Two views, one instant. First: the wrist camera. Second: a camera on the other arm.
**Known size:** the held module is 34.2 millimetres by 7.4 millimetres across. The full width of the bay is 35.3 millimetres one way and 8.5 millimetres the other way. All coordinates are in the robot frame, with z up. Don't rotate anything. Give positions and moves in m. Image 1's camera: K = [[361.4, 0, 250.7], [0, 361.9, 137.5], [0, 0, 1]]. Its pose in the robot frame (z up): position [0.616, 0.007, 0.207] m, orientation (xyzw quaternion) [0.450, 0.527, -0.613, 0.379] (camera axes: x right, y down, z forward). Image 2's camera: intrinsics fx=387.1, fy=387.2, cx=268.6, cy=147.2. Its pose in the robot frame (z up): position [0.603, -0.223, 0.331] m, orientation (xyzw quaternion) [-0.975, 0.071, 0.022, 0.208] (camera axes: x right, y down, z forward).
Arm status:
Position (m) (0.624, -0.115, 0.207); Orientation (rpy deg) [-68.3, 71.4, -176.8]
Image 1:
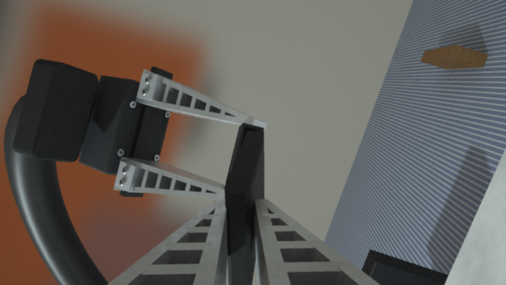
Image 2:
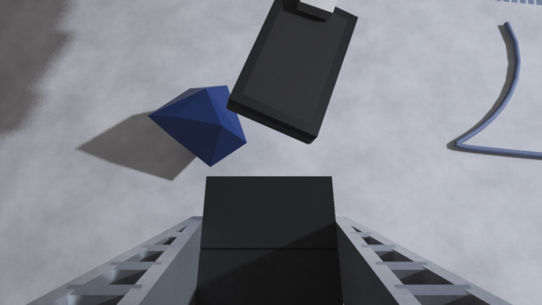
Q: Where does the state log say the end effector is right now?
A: (0.624, -0.115, 0.207)
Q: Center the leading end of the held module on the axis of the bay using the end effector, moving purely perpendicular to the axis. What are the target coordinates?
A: (0.624, -0.115, 0.211)
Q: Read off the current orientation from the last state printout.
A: [-68.3, 71.4, -176.8]
